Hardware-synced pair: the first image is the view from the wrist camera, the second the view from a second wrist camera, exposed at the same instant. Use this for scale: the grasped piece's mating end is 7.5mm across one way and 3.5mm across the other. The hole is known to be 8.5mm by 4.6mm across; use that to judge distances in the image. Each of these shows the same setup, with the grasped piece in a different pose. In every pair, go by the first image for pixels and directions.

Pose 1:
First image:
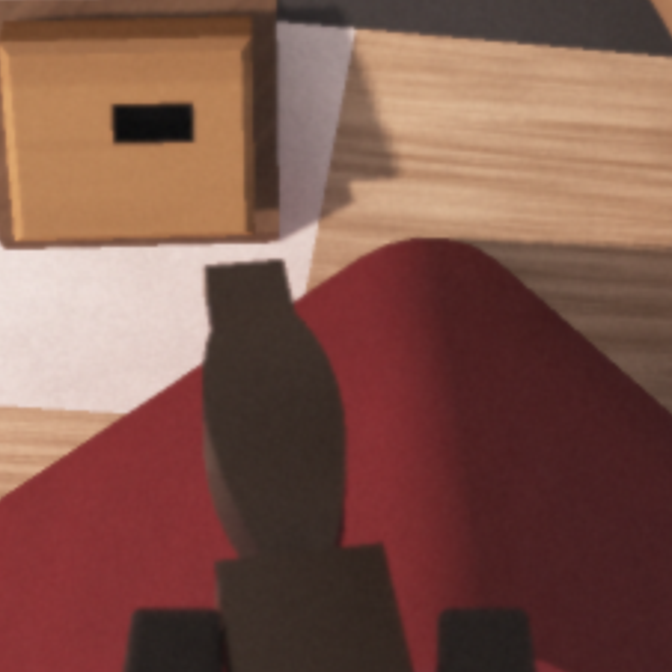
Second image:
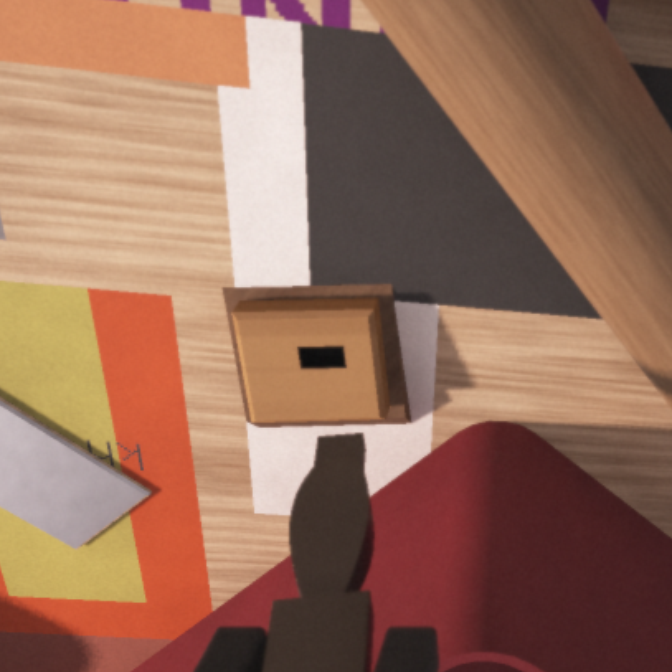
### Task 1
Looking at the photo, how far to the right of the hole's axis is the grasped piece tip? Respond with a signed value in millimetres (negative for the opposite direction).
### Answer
9.3
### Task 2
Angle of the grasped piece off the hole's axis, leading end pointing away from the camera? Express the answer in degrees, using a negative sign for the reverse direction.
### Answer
-7
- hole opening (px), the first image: (153, 123)
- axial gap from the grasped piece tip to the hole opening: 30.0 mm

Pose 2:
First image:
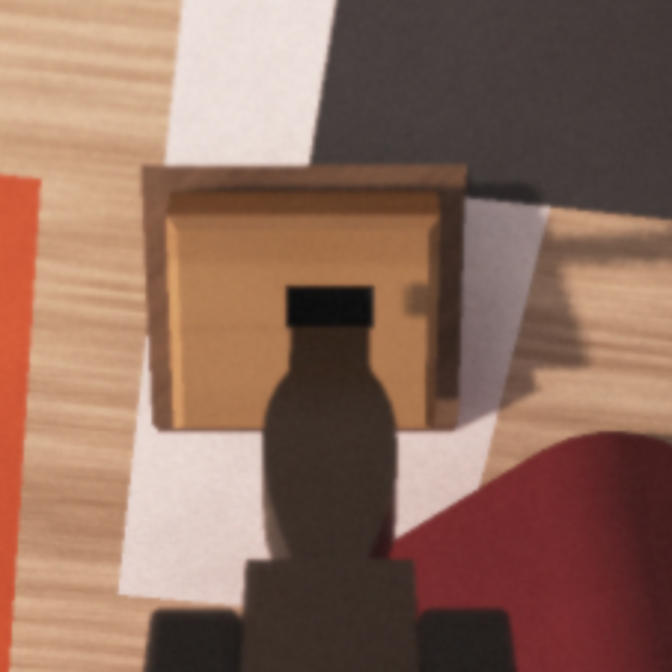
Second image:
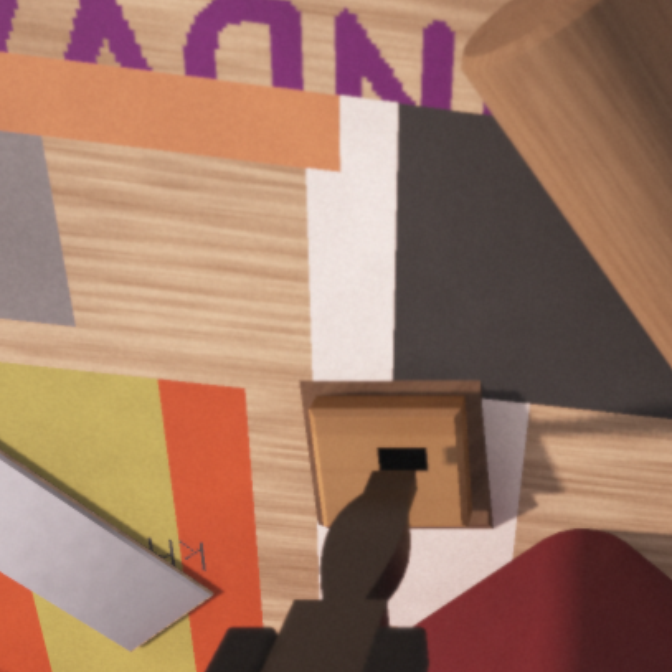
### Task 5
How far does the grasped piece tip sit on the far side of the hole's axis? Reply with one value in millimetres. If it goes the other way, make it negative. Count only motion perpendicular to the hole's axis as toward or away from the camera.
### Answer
0.0
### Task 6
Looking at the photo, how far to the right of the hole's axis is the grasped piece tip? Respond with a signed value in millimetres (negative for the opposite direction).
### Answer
0.0
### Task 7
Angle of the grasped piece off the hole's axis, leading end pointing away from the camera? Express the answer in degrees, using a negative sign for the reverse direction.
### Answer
0
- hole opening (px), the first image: (329, 306)
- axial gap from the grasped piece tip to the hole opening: 6.8 mm

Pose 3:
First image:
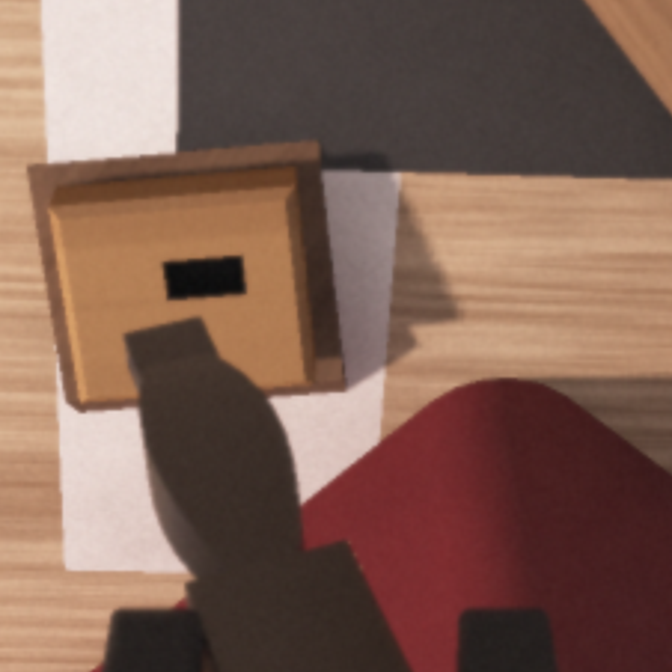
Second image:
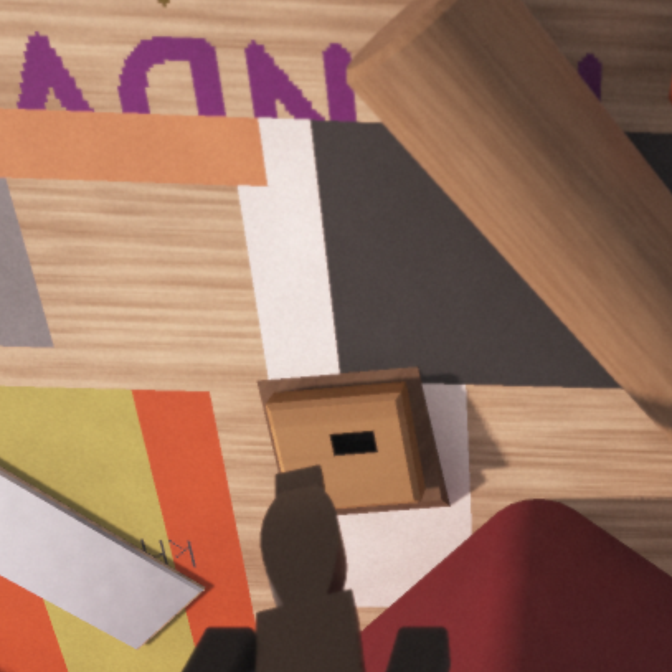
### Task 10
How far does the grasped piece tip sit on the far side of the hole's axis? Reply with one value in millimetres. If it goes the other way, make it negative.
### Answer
-7.0
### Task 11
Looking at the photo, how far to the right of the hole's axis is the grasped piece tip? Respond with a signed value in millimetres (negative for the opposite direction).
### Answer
-3.1
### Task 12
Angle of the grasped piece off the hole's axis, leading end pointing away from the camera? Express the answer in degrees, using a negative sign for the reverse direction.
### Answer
-1
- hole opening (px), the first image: (204, 278)
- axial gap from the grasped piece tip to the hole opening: 26.8 mm

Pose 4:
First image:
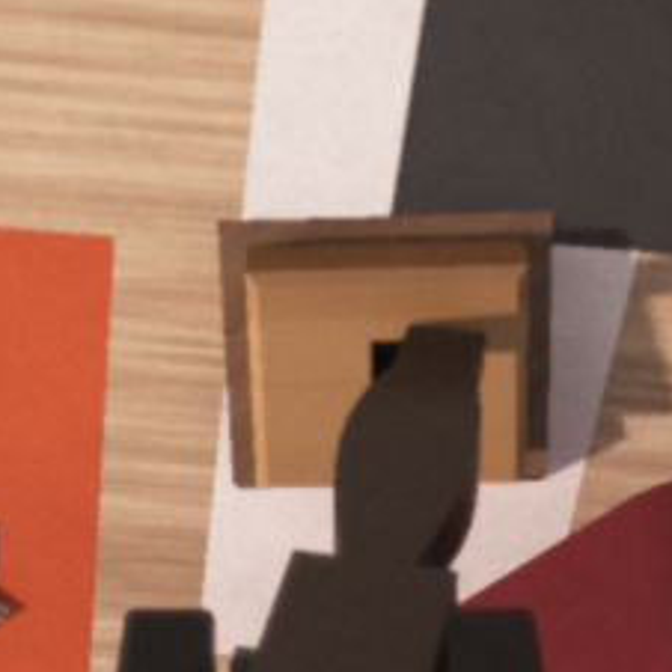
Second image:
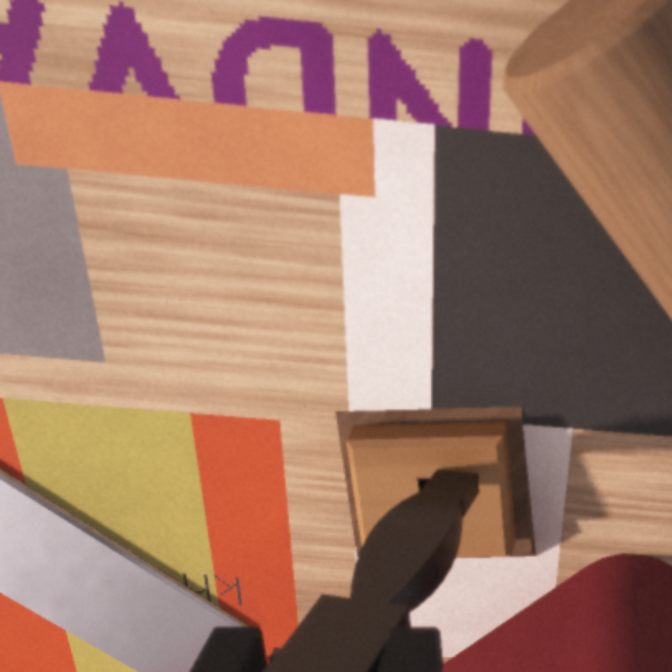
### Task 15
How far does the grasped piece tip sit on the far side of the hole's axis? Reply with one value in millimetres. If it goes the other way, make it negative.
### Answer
-2.1
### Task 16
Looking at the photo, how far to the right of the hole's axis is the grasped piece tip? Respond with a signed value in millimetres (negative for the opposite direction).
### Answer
3.0
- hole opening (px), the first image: (416, 361)
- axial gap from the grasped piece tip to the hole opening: 0.9 mm
